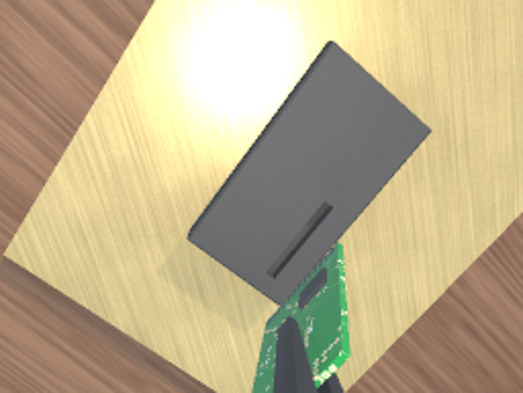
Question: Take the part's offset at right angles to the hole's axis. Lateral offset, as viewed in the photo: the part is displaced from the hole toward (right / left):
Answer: Left
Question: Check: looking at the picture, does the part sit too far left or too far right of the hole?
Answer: Too far left
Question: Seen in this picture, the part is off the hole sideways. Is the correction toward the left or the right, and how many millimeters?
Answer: Toward the right, 2.4 mm
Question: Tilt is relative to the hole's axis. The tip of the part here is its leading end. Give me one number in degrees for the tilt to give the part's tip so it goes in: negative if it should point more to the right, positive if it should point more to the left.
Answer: +8°
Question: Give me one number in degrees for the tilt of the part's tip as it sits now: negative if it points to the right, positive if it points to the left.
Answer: -8°
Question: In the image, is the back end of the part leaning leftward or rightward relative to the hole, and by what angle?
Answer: Leftward, 8°
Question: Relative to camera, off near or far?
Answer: Near
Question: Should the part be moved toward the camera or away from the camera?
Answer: away from the camera
